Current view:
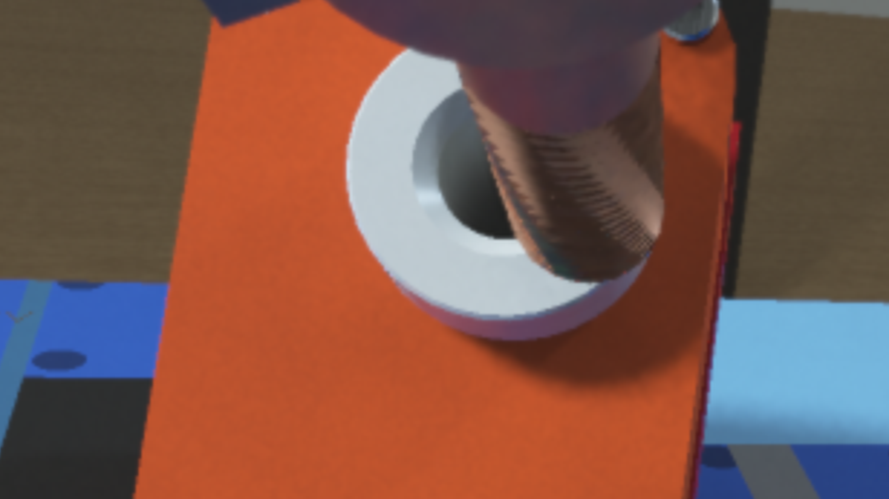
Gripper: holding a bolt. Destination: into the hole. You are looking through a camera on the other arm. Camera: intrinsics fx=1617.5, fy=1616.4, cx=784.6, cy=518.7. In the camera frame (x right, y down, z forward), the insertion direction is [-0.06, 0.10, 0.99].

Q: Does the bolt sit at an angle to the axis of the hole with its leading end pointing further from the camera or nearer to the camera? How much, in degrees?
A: 0.9 deg further

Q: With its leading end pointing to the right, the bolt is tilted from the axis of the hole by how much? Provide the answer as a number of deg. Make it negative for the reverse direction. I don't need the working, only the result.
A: -0.3

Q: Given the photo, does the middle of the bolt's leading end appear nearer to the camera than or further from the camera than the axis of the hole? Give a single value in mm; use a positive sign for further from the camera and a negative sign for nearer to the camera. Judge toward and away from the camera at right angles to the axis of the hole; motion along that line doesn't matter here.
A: -11.9

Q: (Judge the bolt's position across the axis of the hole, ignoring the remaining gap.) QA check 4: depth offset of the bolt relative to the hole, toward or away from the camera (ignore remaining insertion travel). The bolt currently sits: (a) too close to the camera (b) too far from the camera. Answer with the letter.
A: a
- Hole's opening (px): (504, 166)
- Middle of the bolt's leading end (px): (588, 212)
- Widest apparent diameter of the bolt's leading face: 148 px
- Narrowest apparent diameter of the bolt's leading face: 143 px
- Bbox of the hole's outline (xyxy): [434, 99, 573, 233]
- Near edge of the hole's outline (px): (522, 231)
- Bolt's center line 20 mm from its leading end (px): (573, 129)
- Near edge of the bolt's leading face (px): (608, 281)
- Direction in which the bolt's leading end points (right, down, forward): [-0.07, 0.09, 0.99]
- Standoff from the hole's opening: 19.6 mm
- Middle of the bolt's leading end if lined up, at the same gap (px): (476, 87)
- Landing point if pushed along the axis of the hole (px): (601, 274)
